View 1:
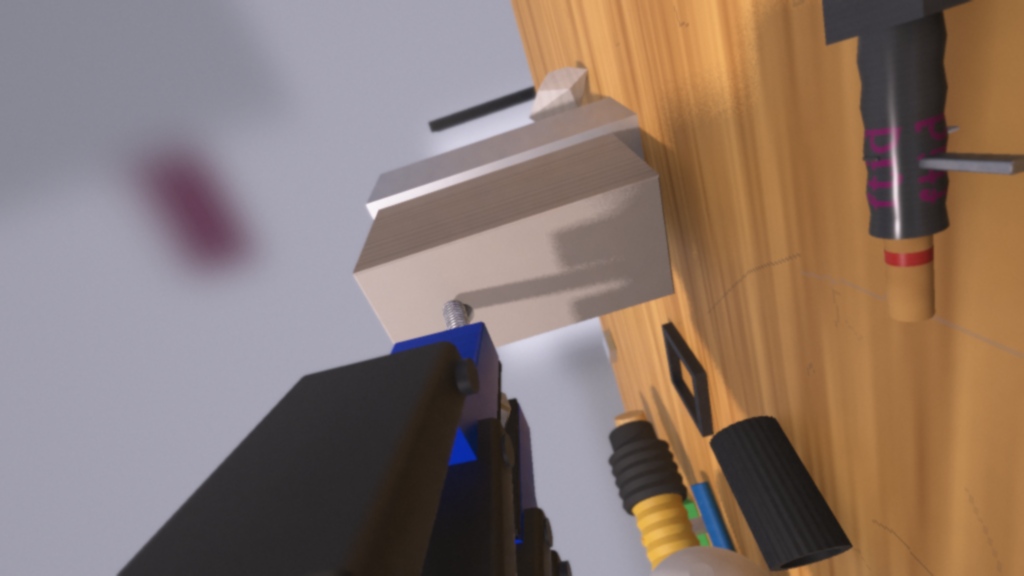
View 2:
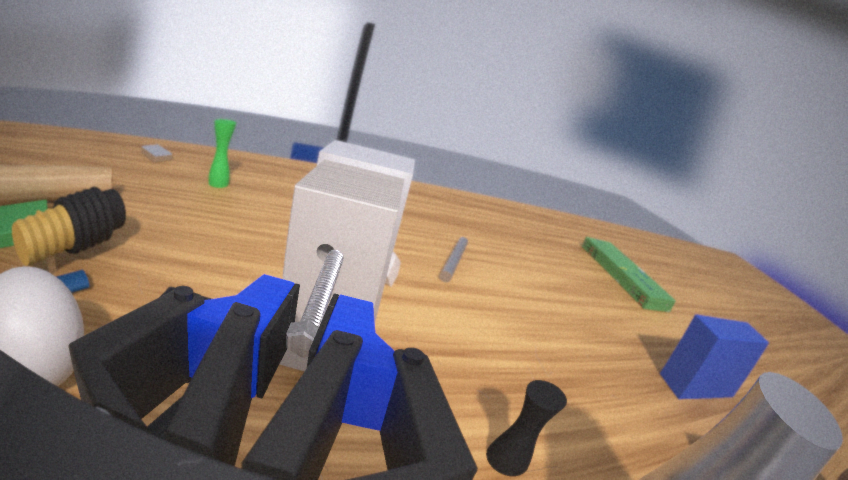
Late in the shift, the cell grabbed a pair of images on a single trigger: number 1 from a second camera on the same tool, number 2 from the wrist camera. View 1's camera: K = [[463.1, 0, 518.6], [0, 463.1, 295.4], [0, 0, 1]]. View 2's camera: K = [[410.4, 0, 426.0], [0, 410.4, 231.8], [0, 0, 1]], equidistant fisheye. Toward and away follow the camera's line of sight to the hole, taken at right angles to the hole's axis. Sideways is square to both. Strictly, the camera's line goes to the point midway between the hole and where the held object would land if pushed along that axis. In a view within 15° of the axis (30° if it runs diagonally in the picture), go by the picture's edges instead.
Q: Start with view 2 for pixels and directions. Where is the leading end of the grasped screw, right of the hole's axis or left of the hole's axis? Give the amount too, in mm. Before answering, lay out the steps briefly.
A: Tip at x=335, y=256, hole at x=326, y=252
Gap along the axis ≈ 2.4 mm
Pushed straight in, it lands at x=337, y=253
Its miss has a component of 10.2 px right
Scale that way ≈ 2.88 px/mm
Offset = 10.2 / 2.88 = 3.5 mm
Final answer: 3.5 mm right

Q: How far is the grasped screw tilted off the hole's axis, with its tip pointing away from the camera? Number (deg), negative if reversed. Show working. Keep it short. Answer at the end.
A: If it were straight, the grasped screw would be seen about 28° from end-on
It's seen about 37° from end-on
Its back end leans 37 - 28 = 9° away from the camera, so its tip points towards the camera
Final answer: -9
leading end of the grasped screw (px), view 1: x=453, y=308
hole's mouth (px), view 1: x=461, y=314
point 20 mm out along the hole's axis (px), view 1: x=461, y=362
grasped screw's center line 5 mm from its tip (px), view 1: x=456, y=318
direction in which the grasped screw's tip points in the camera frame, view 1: [-0.26, -0.47, 0.84]
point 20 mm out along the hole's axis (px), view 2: x=311, y=280
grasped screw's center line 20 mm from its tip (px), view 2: x=321, y=293
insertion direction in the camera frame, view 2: [0.00, -0.37, 0.93]
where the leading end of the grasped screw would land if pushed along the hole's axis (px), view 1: x=453, y=303

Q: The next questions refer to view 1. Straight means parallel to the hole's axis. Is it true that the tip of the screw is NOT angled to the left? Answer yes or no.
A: no
